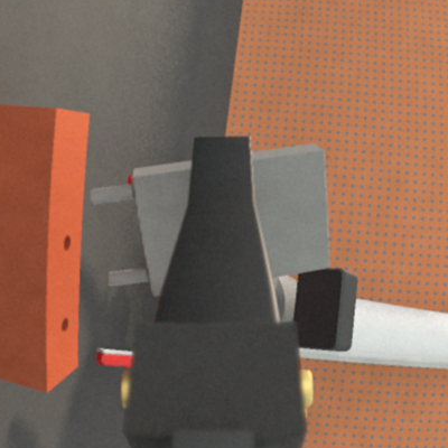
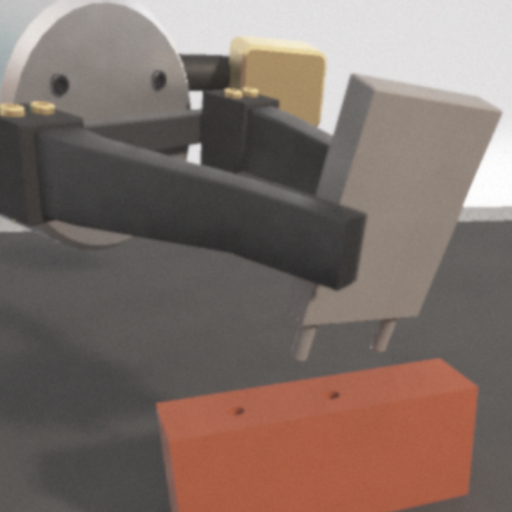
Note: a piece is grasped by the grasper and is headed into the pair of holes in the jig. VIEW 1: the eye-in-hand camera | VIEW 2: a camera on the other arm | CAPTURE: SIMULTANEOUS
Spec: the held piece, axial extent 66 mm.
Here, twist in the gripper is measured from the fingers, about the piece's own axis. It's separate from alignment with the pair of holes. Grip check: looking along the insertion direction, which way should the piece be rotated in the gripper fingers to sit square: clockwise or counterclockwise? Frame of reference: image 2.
Counterclockwise

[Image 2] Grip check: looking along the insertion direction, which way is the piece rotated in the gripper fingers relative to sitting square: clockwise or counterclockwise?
Clockwise

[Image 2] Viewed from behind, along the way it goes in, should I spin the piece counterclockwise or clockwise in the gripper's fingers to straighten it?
counterclockwise

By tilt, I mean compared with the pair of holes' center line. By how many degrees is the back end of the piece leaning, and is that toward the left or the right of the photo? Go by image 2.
17°, toward the right.

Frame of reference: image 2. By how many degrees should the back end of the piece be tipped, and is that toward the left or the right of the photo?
17°, toward the left.

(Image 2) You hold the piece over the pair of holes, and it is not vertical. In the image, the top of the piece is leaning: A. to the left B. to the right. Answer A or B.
B

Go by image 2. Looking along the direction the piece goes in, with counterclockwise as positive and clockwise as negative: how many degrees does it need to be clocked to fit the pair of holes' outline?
-14°

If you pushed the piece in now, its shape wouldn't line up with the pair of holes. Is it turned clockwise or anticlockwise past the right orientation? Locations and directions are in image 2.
It's turned anticlockwise past it.

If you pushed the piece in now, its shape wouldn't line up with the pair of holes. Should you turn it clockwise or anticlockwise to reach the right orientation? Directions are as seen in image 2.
Turn it clockwise.

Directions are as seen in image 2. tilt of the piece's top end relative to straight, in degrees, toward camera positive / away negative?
+11°

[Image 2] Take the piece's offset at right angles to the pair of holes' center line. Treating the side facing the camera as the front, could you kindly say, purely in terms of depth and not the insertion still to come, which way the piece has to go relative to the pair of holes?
Toward the front

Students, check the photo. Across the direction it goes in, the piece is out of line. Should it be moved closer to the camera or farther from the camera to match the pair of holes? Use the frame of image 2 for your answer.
Closer

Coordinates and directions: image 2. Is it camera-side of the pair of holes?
No.

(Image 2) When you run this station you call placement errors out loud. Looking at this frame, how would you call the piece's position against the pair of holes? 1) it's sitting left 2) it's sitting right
2

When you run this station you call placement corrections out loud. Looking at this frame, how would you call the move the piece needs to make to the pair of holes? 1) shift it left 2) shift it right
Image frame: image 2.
1
